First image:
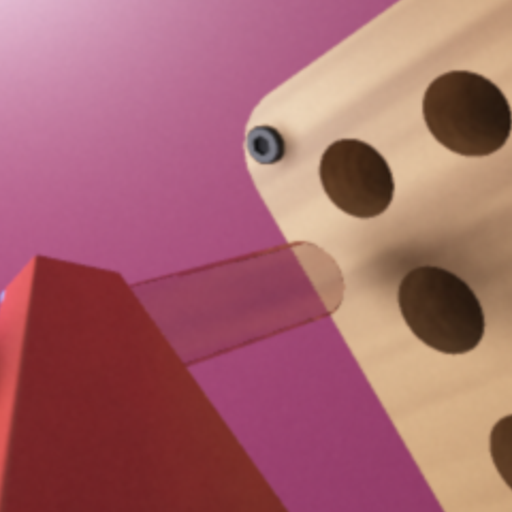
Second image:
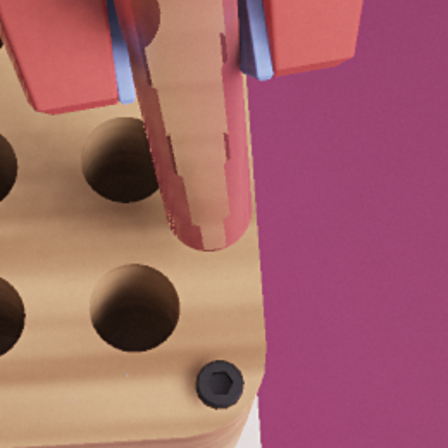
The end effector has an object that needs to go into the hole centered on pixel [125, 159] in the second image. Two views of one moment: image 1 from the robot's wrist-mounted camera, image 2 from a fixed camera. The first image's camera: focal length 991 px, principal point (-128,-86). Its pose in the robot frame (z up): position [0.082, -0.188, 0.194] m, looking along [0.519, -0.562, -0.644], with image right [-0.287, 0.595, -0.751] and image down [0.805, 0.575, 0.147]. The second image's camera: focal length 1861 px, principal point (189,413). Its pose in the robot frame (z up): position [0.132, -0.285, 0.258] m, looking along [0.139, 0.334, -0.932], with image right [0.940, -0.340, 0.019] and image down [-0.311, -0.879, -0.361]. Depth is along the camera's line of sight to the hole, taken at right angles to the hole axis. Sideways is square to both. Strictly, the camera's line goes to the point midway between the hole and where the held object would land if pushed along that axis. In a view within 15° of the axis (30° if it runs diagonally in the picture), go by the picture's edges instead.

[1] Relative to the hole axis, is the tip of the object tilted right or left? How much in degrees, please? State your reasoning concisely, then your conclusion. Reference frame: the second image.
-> Tip at (209,212)
50 mm back along its center line: (183,46)
If it were straight, that would be at (235,40)
The difference has a component of 51.7 px left
At about 12.18 px/mm, that's 51.7 / 12.18 = 4.2 mm
Its tail end leans asin(4.2 / 50) = 5° that way, so its tip points right
Final answer: 5 degrees right

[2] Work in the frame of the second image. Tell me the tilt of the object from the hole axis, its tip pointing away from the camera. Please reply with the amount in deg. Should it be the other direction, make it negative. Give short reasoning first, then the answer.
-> If it were straight, the object would be seen about 16° from end-on
It's seen about 16° from end-on
Its tail end leans 16 - 16 = 0°
Final answer: 0

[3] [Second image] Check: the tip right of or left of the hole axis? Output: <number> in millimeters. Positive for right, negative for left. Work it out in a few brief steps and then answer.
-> Tip at (209,212), hole at (125,159)
Gap along the axis ≈ 7.2 mm
Pushed straight in, it lands at (206,230)
Its miss has a component of 85.9 px right
Scale that way ≈ 8.88 px/mm
Offset = 85.9 / 8.88 = 9.7 mm
Final answer: 9.7

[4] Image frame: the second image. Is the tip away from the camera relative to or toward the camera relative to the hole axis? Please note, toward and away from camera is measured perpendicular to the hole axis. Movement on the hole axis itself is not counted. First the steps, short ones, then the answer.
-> The second image: tip at (209,212), hole at (125,159)
The first image: tip at (311,278), hole at (439,309)
Let g be the gap along the axis, d the offset away from the second image's camera, and s the offset to the right in the second image
s ≈ 9.7 mm
In the second image it looks -5.7 mm out along the axis: 0.31 g + 0.95 d - 0.07 s = -5.7
In the first image it looks 11.2 mm out along the axis: 0.53 g + 0.1 d + 0.84 s = 11.2
Solving: g = 7.2 mm, d = -7.6 mm
Final answer: Toward
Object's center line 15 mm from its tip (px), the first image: (244,298)
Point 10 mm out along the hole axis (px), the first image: (395,328)
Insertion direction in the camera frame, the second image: [-0.03, 0.18, 0.98]
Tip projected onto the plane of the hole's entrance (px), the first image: (343,267)

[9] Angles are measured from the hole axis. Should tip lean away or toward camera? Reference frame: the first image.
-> toward

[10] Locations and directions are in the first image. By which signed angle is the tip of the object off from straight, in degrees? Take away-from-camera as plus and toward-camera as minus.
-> +5°

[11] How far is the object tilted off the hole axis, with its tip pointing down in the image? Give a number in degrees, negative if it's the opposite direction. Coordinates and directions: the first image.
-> 1

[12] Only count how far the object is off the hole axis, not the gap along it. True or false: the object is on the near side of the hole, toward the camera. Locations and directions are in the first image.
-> False
